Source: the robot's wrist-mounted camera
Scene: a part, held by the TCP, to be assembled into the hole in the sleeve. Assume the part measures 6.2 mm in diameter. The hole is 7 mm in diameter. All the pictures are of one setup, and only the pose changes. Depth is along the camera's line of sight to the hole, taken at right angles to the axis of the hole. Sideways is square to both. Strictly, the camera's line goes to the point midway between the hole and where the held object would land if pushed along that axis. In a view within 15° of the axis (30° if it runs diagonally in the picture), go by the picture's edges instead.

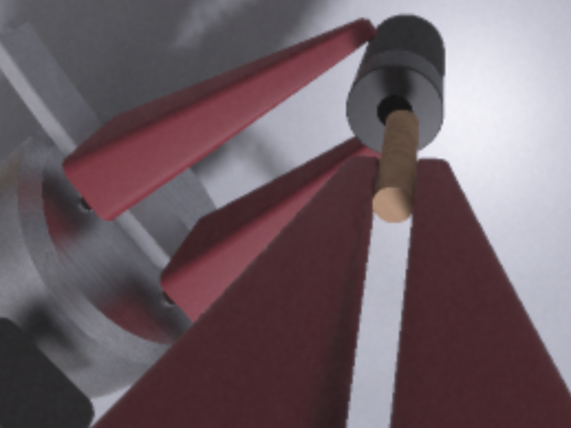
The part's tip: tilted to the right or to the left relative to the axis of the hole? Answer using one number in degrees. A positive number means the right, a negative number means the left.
-1

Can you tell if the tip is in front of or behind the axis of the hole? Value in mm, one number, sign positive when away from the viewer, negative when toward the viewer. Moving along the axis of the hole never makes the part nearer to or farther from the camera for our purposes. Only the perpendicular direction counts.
0
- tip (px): [402, 125]
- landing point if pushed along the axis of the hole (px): [404, 112]

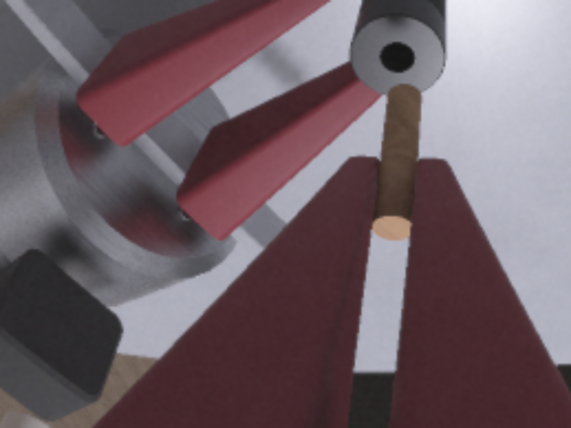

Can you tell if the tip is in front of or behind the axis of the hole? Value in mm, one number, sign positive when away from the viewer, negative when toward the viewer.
0
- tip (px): [404, 96]
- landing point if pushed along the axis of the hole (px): [408, 57]

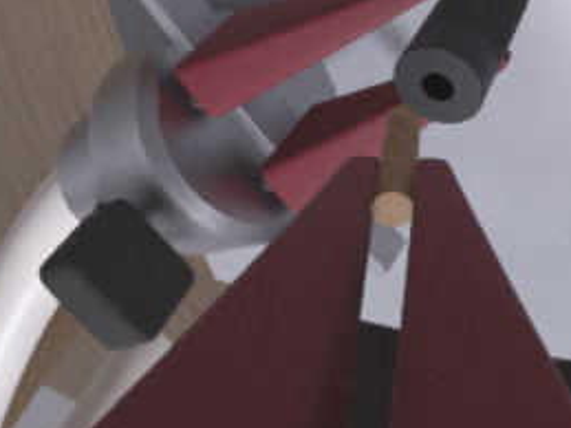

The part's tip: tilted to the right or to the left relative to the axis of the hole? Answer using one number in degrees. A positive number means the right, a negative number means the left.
-11

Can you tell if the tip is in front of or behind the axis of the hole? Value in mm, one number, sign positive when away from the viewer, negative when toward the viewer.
-1
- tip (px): [404, 120]
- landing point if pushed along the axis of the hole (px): [428, 79]

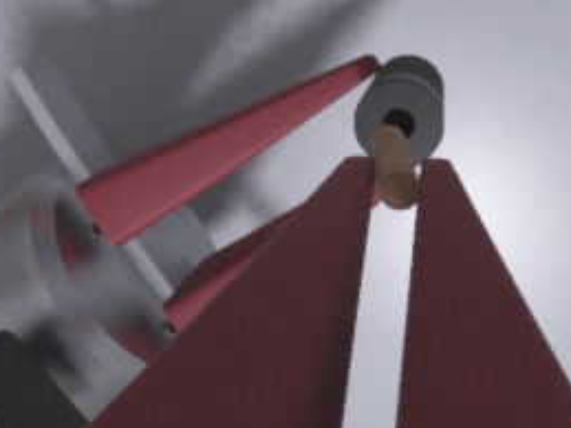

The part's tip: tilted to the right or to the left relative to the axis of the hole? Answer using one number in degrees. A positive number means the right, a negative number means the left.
-8

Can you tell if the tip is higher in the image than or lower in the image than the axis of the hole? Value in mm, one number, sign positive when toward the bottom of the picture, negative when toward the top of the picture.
-1
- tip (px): [388, 141]
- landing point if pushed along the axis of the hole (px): [394, 120]

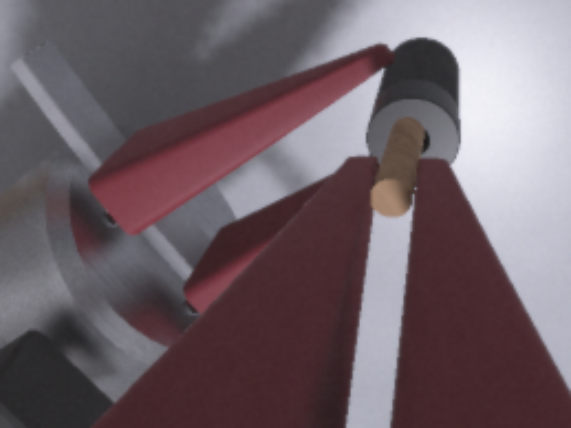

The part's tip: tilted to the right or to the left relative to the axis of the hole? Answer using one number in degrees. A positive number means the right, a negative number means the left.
+2

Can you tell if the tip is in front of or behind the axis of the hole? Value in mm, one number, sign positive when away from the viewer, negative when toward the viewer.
-7
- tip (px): [407, 132]
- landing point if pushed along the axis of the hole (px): [411, 110]

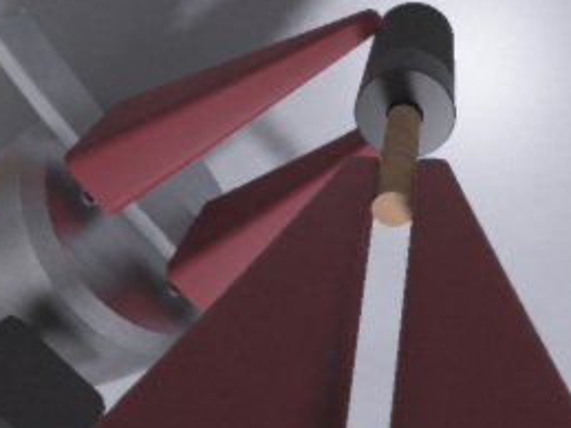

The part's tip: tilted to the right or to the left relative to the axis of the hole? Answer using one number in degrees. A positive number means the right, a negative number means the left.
0

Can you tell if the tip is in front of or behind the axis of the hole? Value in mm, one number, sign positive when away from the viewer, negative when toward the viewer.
0
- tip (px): [403, 120]
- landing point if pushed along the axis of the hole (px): [404, 113]

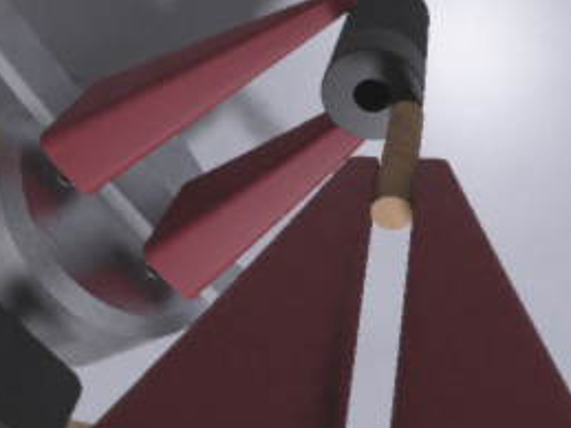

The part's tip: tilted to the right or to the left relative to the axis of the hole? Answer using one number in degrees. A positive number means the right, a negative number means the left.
+1

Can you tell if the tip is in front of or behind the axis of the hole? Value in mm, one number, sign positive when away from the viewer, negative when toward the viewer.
+2
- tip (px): [407, 115]
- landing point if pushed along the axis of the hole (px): [407, 112]

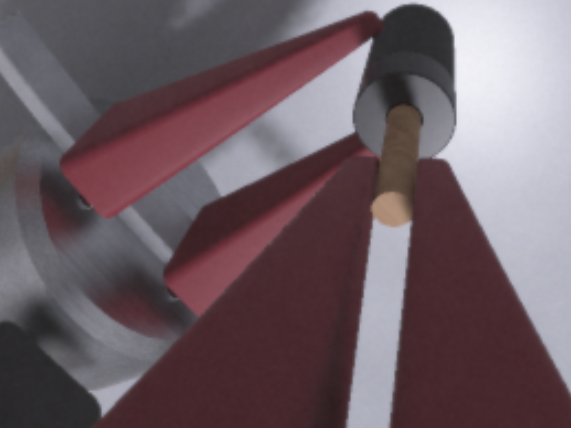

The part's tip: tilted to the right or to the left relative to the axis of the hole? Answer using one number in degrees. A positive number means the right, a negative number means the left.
0

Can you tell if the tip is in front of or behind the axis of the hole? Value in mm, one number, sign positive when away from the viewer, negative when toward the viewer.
0
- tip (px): [404, 120]
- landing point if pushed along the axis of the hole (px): [404, 119]
